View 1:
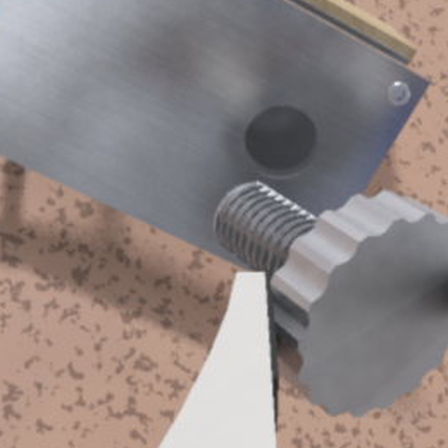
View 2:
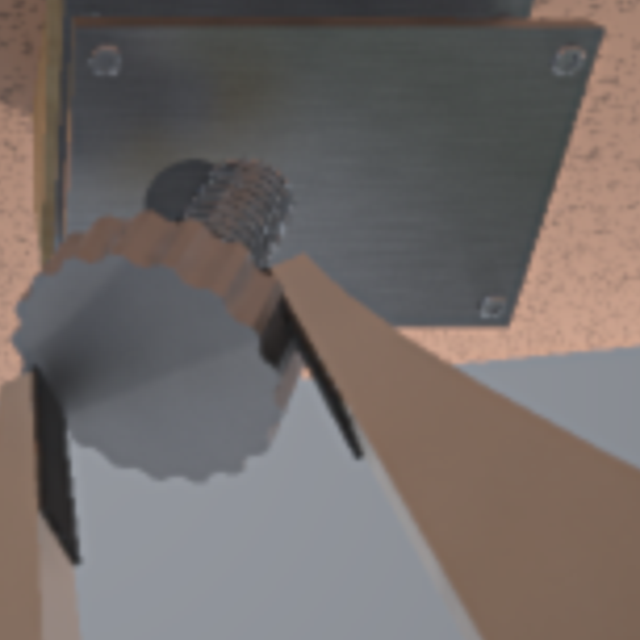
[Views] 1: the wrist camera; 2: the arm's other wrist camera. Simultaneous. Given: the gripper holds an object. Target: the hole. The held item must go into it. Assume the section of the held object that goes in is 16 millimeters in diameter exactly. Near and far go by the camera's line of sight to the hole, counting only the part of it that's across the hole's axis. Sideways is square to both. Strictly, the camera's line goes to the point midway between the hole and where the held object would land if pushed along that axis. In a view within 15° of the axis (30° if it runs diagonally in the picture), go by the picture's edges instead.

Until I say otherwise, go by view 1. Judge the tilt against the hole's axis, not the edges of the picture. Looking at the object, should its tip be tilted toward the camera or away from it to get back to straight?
away
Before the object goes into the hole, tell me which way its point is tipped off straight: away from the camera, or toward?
Toward
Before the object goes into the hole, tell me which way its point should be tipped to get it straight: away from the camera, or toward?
Away
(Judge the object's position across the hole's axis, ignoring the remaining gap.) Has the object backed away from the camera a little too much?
Yes
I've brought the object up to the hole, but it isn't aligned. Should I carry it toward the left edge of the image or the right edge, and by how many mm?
The right edge, 9.6 mm
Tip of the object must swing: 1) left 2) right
2
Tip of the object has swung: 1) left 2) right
1
